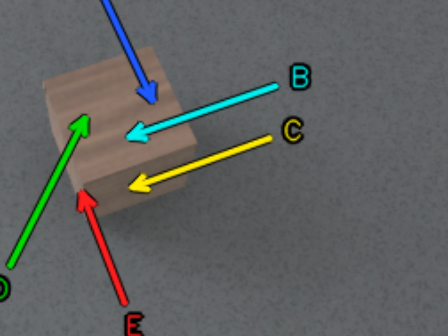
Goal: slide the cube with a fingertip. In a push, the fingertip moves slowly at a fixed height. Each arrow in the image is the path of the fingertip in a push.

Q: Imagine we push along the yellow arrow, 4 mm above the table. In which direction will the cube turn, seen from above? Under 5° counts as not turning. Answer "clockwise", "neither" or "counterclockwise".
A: clockwise
